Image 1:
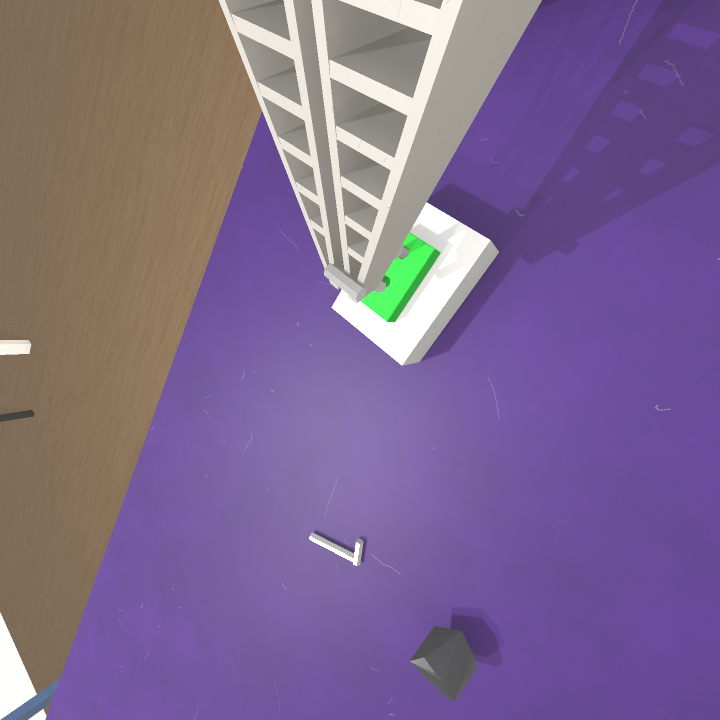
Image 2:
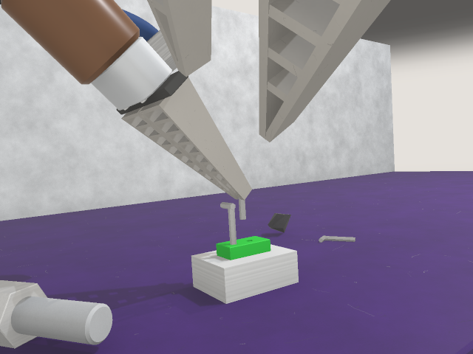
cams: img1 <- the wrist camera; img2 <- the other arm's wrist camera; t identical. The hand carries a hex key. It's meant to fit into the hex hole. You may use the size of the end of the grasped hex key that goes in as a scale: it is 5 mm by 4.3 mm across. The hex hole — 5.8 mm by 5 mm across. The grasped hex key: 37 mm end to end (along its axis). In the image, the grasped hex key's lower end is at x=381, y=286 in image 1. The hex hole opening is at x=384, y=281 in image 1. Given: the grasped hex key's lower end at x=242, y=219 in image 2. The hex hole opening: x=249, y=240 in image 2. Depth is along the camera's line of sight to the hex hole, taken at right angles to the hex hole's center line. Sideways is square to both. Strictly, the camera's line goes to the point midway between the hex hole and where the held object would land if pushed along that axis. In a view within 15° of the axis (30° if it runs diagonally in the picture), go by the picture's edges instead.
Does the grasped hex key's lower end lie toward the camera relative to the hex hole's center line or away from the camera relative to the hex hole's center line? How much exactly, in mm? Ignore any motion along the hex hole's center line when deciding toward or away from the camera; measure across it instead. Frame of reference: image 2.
away, 6 mm
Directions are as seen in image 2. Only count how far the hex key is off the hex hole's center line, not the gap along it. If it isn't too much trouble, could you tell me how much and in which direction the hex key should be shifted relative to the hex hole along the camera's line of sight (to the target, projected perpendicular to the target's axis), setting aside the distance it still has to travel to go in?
6 mm toward the camera
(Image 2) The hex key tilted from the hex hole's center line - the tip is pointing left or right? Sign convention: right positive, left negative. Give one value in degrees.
0.0
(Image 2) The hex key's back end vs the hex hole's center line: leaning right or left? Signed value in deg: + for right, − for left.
0.0
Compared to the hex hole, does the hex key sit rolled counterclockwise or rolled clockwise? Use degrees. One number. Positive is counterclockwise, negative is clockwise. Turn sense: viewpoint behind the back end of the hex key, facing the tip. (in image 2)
0.0
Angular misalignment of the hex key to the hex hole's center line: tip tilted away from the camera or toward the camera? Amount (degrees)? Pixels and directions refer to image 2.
0.0°
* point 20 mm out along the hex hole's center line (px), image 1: x=363, y=275
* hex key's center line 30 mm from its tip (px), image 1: x=341, y=275
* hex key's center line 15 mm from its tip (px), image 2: x=241, y=200
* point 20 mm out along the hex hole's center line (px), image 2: x=247, y=215
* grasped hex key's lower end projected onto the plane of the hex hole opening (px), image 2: x=244, y=239
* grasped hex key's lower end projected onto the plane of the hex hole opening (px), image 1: x=396, y=290
